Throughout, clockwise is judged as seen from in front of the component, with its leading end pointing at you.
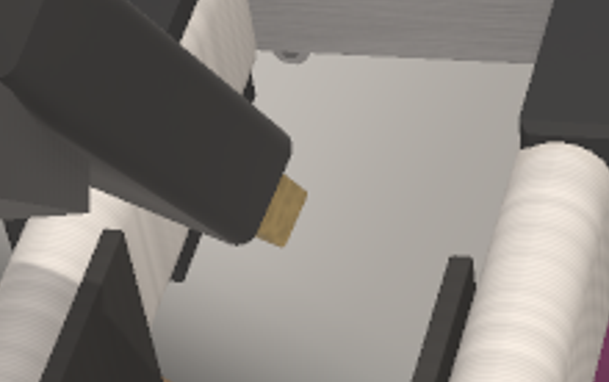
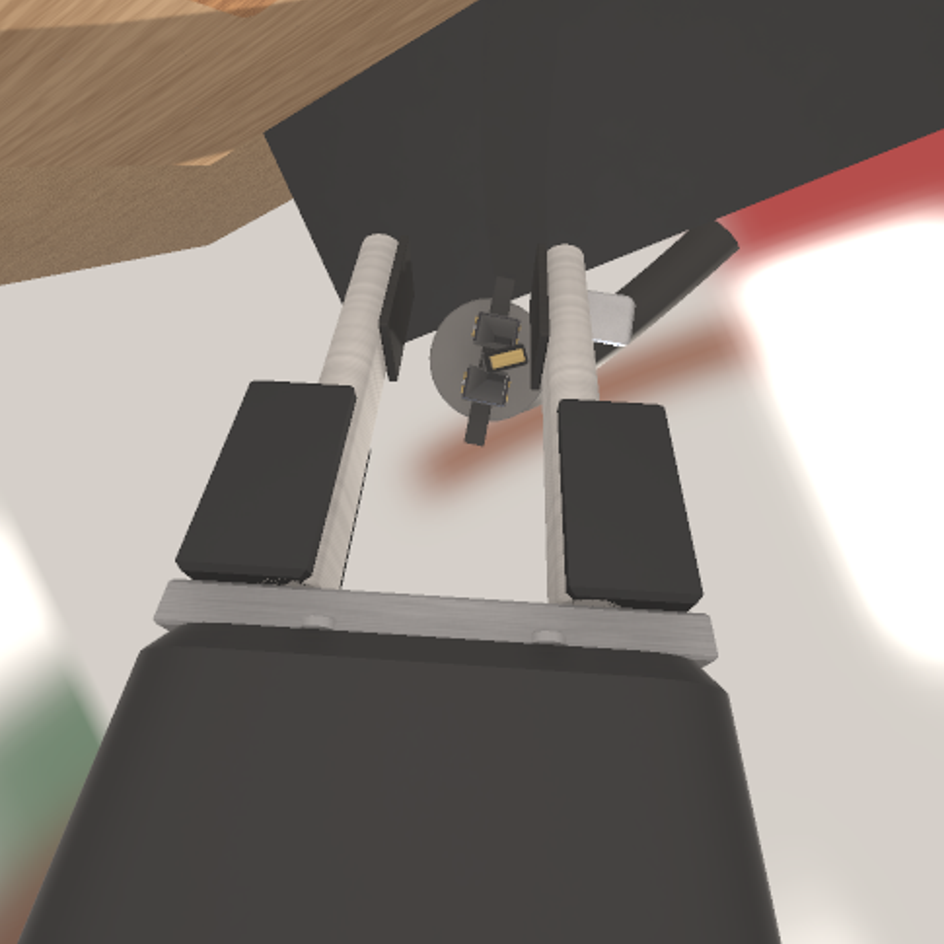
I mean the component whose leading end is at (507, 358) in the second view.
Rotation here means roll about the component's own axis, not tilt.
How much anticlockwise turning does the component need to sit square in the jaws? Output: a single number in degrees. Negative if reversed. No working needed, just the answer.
-25

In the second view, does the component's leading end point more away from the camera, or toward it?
Toward

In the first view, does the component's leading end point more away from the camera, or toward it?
Away
